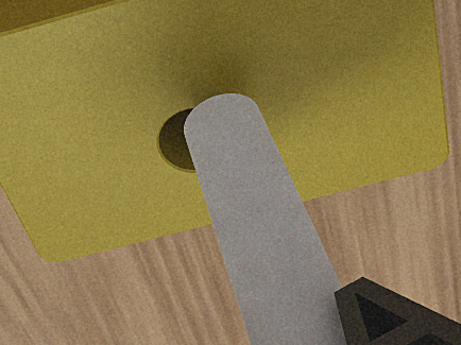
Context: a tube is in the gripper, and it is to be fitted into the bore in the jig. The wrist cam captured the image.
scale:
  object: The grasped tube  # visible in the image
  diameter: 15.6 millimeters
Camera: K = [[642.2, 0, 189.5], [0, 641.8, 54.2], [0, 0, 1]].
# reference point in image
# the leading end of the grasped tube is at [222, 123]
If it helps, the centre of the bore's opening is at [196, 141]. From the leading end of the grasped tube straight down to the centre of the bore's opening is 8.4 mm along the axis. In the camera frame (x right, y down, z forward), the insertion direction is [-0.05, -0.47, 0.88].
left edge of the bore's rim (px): [159, 146]
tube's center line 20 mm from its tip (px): [252, 202]
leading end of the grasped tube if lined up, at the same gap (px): [199, 165]
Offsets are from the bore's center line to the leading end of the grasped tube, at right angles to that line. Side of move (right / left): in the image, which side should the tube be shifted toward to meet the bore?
Left
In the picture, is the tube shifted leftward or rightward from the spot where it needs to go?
It's shifted rightward.
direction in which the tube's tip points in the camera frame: [-0.23, -0.60, 0.77]
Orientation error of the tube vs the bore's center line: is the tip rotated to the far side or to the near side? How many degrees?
near side, 11 deg
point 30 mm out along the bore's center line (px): [207, 242]
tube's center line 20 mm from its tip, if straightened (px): [234, 190]
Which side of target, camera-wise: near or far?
Near.
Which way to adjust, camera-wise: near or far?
Far.
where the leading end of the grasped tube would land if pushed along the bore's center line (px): [218, 100]
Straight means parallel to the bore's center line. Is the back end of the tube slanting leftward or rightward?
It slants rightward.
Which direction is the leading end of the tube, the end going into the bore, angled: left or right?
left
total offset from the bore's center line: 11.0 mm
